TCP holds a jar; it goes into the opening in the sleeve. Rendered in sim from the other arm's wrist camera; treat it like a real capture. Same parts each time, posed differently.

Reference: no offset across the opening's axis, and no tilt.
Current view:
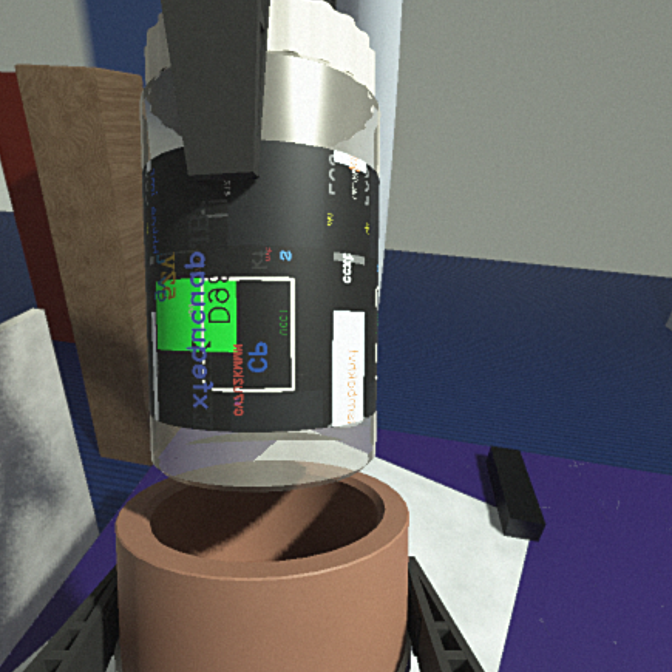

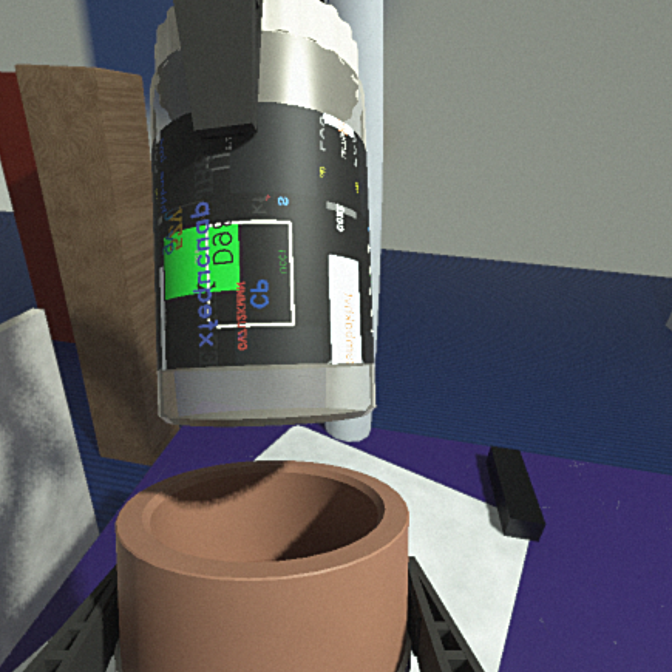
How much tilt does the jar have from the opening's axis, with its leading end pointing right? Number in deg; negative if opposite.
1

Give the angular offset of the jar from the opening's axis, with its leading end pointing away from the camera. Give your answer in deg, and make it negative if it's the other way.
-7
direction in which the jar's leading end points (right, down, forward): [0.03, 1.00, -0.02]

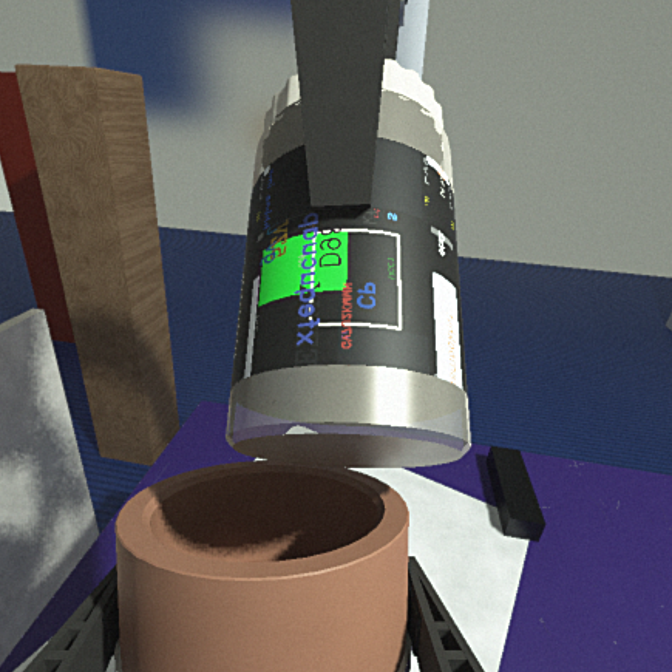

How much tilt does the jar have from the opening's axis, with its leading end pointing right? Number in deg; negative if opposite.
-3

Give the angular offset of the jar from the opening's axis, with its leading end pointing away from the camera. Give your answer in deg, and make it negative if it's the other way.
-24
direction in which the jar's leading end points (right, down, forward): [-0.05, 0.95, -0.32]
